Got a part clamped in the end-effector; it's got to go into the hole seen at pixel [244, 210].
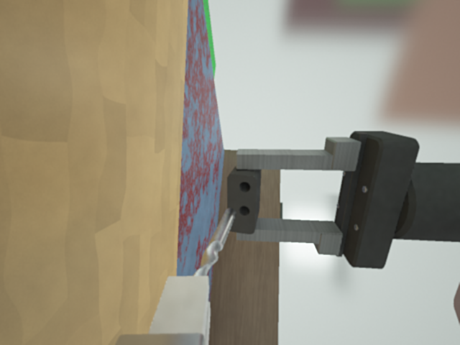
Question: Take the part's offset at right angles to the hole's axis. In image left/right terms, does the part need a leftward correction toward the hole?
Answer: No

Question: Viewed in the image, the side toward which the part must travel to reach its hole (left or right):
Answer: Right

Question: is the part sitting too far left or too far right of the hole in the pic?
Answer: too far left
